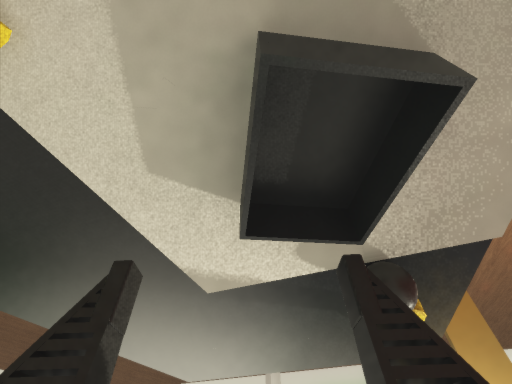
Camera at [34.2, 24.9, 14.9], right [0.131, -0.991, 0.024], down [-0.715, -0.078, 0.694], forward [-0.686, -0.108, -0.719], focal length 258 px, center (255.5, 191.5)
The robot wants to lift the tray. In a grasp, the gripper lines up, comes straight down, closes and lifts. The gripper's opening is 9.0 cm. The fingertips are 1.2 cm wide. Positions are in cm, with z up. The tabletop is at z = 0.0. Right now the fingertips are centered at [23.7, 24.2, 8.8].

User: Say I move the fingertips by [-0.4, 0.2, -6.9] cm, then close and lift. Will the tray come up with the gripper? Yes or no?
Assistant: Yes

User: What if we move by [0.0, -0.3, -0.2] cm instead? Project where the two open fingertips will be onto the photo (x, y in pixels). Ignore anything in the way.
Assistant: [146, 265] and [343, 259]

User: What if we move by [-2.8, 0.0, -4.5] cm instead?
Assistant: [167, 227] and [305, 224]
